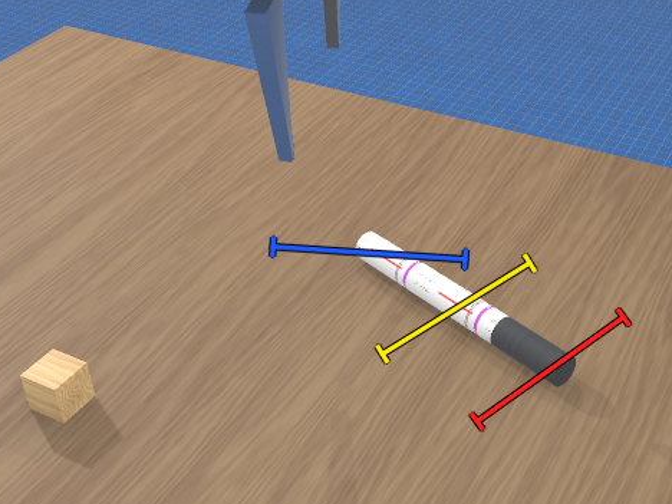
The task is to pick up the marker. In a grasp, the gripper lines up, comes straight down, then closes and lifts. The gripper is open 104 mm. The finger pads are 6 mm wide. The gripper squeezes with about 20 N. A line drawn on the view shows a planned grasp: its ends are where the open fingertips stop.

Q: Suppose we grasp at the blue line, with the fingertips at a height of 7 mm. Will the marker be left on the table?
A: Yes
